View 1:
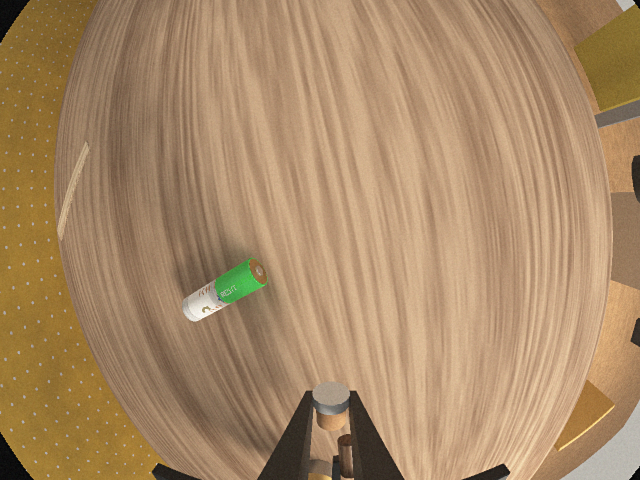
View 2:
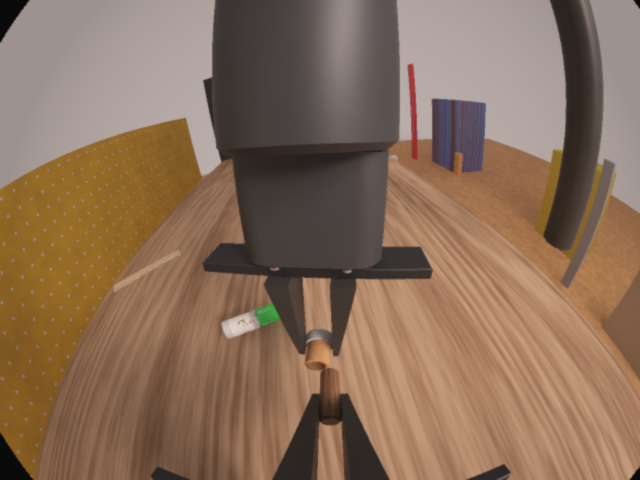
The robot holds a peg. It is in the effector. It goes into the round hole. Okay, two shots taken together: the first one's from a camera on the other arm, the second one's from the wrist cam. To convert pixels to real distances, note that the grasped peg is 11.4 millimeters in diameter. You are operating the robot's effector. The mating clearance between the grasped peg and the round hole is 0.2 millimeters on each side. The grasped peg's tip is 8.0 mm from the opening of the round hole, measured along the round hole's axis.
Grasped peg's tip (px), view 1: (347, 438)
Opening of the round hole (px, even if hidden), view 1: (331, 420)
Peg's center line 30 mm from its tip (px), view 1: (349, 469)
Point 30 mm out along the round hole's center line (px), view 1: (331, 447)
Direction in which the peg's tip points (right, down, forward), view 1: [-0.07, -0.99, 0.11]
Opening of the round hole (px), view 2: (316, 366)
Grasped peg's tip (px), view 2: (329, 372)
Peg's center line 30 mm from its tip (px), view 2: (330, 415)
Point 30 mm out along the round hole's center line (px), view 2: (312, 409)
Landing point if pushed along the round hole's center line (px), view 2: (330, 361)
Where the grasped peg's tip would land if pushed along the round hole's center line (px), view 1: (347, 431)
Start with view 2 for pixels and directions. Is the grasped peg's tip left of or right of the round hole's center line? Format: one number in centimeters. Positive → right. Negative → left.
0.8
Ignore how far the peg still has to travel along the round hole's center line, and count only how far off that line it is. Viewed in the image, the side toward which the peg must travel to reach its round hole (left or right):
Left
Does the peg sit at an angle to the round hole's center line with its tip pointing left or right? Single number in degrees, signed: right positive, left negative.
-3
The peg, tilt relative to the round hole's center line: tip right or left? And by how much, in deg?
Left, 3 degrees
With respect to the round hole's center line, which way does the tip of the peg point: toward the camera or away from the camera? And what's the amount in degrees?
Away, 12 degrees
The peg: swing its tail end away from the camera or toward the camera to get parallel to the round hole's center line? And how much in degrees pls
Away, 12 degrees
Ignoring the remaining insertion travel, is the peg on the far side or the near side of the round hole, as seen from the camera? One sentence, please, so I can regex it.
It is on the near side.
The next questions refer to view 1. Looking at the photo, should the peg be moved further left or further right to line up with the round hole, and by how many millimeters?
Further left, 9 mm
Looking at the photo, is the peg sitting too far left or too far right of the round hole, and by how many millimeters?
Too far right, 9 mm
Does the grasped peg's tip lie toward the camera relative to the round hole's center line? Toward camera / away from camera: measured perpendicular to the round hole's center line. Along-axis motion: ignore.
Yes
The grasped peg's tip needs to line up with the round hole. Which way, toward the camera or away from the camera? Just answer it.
Away
